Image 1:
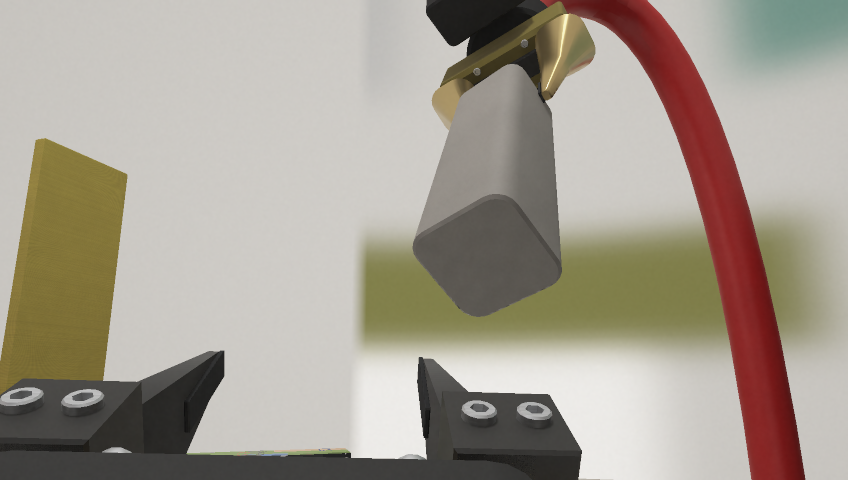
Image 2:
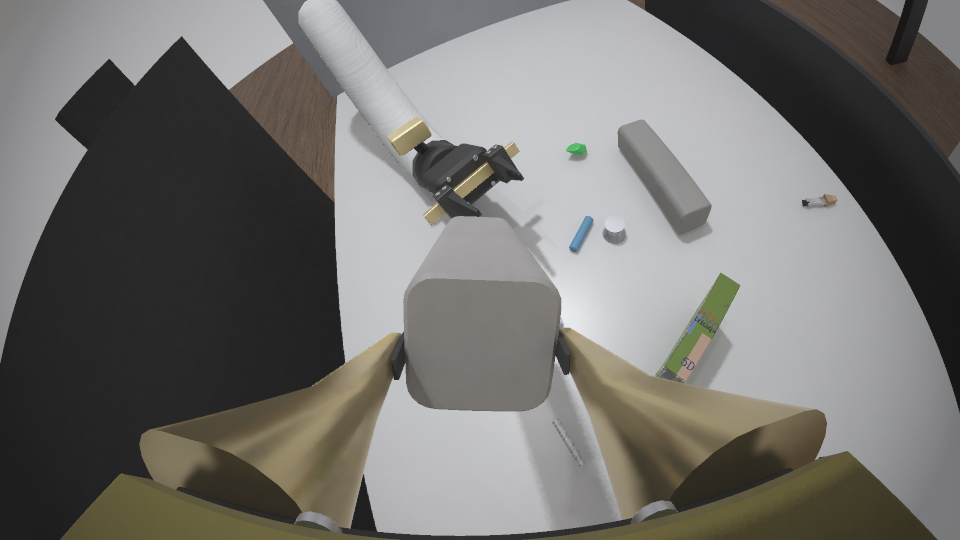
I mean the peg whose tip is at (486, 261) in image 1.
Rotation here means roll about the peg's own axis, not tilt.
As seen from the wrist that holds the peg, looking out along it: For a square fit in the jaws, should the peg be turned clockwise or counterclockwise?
Counterclockwise
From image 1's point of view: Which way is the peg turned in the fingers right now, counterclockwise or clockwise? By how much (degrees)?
Counterclockwise, 4°
